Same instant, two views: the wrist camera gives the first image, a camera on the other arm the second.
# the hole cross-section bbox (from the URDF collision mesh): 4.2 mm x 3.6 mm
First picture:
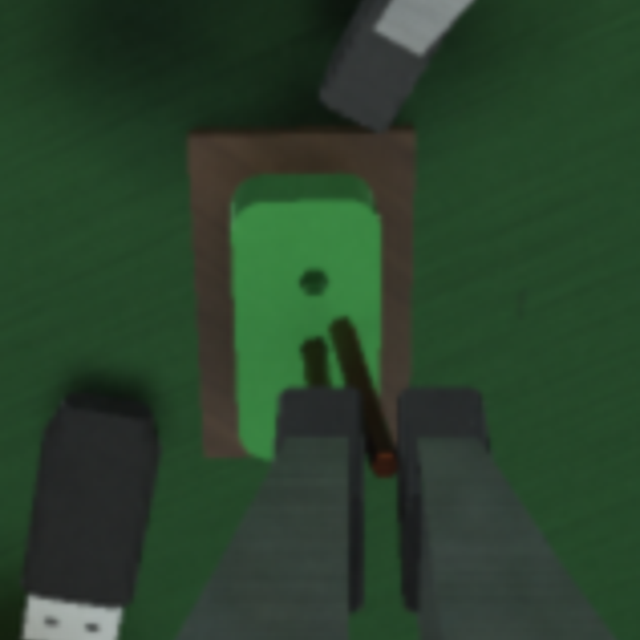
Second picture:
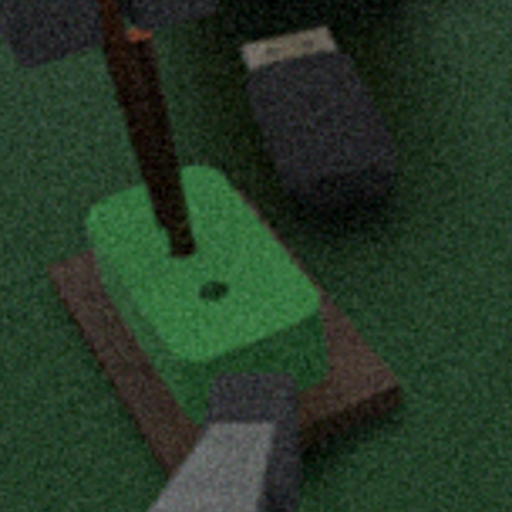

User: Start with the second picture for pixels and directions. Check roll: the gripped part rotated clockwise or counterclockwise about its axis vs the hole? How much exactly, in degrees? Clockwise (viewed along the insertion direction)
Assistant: Can't tell exactly from this view: probably between 22 deg clockwise and 17 deg counterclockwise. A closer look or another angle would help.
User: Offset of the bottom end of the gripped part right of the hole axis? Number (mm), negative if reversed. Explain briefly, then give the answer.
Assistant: Tip at (171, 223), hole at (213, 290)
Gap along the axis ≈ 10.8 mm
Pushed straight in, it lands at (186, 292)
Its miss has a component of 26.8 px left
Scale that way ≈ 8.1 px/mm
Offset = 26.8 / 8.1 = 3.3 mm
Answer: -3.3
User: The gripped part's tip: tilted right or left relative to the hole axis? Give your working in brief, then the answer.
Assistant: Tip at (171, 223)
30 mm back along its center line: (105, 10)
If it were straight, that would be at (123, 4)
The difference has a component of 18.7 px left
At about 9.3 px/mm, that's 18.7 / 9.3 = 2.0 mm
Its rear end leans asin(2.0 / 30) = 4° that way, so its tip points right
Answer: Right
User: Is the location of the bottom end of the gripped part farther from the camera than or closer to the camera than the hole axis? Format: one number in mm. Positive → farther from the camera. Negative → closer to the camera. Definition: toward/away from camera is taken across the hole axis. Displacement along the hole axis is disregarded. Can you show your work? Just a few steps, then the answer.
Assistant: The second picture: tip at (171, 223), hole at (213, 290)
The first picture: tip at (341, 327), hole at (313, 282)
Let g be the gap along the axis, d the offset away from the second picture's camera, and s the offset to the right in the second picture
s ≈ -3.3 mm
In the second picture it looks 8.9 mm out along the axis: 0.78 g + 0.63 d + 0.01 s = 8.9
In the first picture it looks 6.0 mm out along the axis: 0.38 g + 0.86 d - 0.33 s = 6.0
Solving: g = 10.6 mm, d = 1.0 mm
Answer: +1.0
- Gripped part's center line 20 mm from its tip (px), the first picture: (363, 398)
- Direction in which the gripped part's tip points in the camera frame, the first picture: [-0.13, -0.48, 0.87]
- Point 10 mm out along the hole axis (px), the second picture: (200, 226)
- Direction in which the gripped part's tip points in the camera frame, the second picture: [0.15, 0.67, 0.73]
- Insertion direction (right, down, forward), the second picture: [0.09, 0.69, 0.72]
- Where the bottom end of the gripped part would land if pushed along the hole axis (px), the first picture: (336, 294)
